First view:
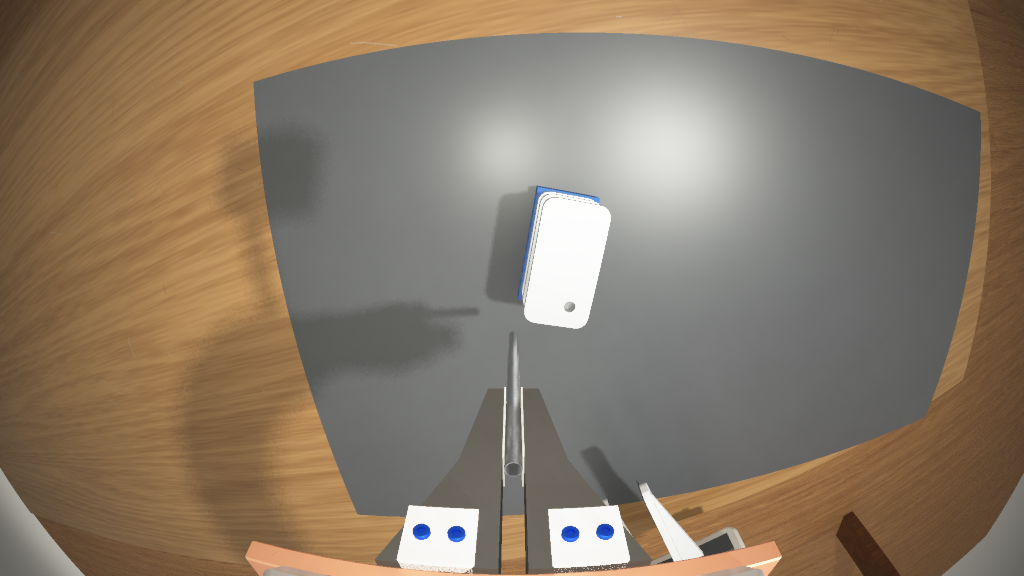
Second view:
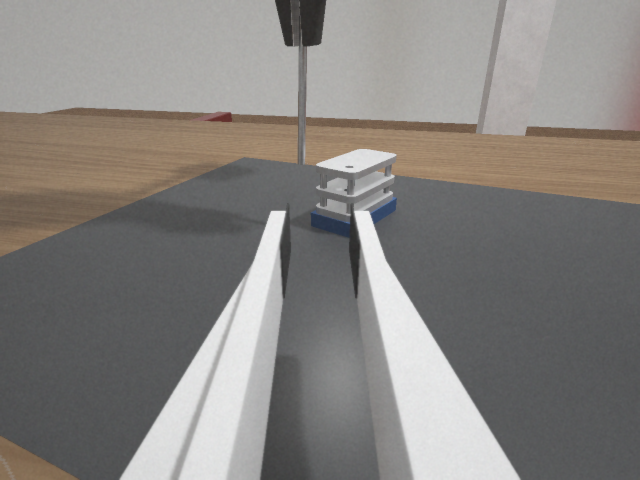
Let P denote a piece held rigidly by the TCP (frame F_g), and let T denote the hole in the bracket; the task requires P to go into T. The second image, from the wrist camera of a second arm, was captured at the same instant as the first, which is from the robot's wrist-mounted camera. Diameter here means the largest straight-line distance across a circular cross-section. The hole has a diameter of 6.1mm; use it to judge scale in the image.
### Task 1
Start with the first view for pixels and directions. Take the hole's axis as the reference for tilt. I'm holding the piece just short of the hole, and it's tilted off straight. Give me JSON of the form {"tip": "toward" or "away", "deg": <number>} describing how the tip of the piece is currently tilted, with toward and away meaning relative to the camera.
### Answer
{"tip": "away", "deg": 5}
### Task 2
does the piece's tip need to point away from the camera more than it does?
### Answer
no
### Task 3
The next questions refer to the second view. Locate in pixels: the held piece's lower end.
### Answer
(301, 164)
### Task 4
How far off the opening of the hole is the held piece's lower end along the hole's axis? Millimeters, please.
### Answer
2 mm
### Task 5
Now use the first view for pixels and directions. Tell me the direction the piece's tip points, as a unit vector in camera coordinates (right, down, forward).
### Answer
[0.00, -0.24, 0.97]
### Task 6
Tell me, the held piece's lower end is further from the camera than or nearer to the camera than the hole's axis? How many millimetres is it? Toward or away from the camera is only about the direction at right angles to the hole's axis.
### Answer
further, 9 mm
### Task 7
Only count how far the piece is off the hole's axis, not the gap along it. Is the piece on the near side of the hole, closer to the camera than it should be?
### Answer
No
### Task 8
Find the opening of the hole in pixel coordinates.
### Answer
(569, 306)
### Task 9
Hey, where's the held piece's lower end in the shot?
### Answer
(513, 336)
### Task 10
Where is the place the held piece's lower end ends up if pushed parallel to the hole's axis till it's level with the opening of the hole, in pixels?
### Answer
(513, 334)
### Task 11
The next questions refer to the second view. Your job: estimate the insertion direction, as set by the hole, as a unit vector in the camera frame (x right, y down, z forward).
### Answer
[-0.01, 0.90, 0.44]
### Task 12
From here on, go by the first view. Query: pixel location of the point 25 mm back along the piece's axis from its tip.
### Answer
(513, 354)
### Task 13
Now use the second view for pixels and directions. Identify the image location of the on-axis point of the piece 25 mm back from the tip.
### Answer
(301, 125)
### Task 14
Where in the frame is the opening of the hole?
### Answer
(349, 166)
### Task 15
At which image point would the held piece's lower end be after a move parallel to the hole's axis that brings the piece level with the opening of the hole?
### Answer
(301, 166)
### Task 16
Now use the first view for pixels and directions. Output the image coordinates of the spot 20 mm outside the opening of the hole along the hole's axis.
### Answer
(575, 322)
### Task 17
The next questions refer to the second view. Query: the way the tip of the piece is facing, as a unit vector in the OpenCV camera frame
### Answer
[-0.03, 0.93, 0.36]
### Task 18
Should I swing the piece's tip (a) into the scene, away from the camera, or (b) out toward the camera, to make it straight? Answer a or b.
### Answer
a
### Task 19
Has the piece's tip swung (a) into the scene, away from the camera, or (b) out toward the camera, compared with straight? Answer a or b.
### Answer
b
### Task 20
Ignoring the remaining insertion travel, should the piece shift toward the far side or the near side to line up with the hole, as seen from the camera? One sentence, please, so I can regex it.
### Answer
It should shift toward the far side.
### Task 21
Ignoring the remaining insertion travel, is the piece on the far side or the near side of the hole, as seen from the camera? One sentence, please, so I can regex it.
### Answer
It is on the near side.
